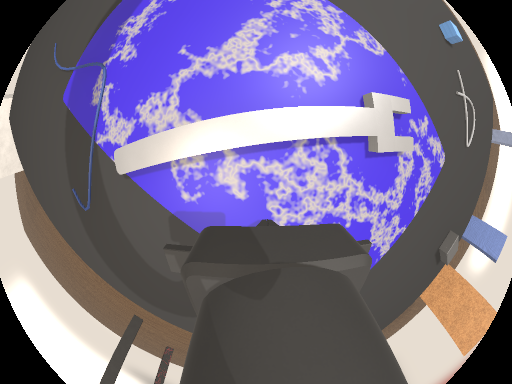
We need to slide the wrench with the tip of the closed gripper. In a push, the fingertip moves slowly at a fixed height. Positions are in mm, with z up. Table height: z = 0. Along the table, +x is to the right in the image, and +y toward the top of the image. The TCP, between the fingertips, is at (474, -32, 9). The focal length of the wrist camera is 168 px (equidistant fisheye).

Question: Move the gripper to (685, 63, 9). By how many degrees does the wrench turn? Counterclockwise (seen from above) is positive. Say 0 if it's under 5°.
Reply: 0

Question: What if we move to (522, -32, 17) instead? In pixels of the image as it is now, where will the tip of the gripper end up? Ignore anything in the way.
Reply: (323, 224)

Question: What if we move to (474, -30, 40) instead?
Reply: (269, 239)

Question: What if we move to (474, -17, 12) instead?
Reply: (267, 207)

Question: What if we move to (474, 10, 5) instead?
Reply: (267, 171)

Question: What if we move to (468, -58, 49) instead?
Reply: (260, 278)
